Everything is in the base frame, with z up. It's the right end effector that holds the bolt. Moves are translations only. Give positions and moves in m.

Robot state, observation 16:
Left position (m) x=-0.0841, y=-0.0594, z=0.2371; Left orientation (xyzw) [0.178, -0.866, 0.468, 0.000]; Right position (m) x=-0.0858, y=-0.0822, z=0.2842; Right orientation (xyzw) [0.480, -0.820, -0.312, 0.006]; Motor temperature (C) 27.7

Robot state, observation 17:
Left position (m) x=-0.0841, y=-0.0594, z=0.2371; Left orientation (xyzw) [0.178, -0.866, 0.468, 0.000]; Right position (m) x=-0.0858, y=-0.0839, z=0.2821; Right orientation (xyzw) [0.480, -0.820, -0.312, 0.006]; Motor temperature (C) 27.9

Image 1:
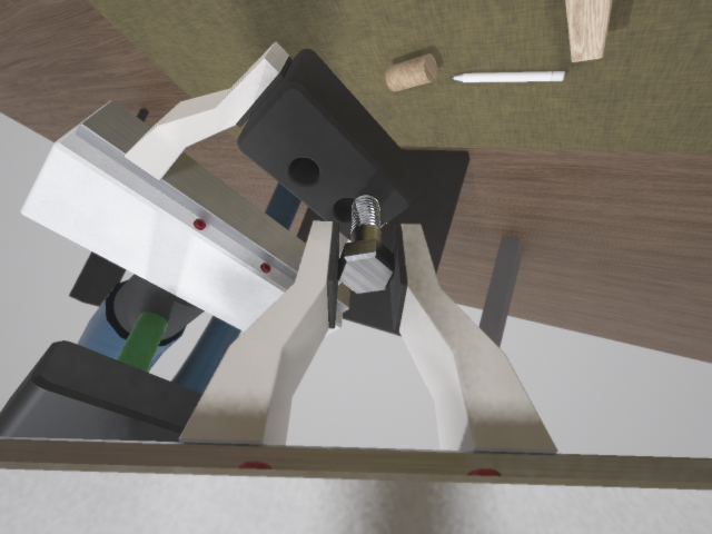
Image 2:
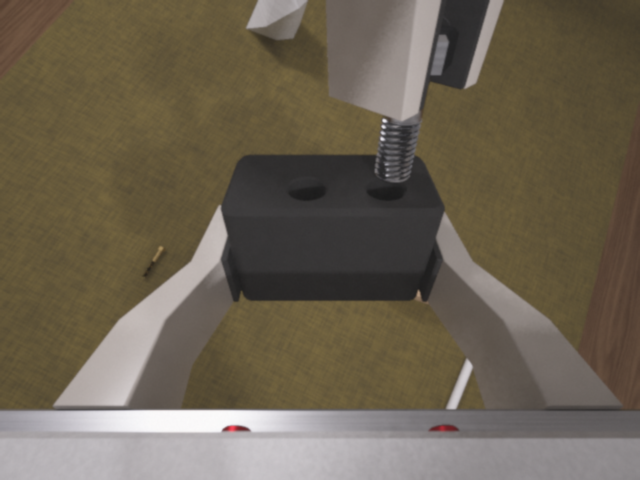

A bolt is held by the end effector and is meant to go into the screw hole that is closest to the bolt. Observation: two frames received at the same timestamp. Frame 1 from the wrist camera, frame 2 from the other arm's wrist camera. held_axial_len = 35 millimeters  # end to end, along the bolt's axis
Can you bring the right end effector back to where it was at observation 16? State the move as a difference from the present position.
x=0.0000, y=0.0017, z=0.0021
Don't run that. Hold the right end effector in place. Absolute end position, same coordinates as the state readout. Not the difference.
x=-0.0858, y=-0.0839, z=0.2821
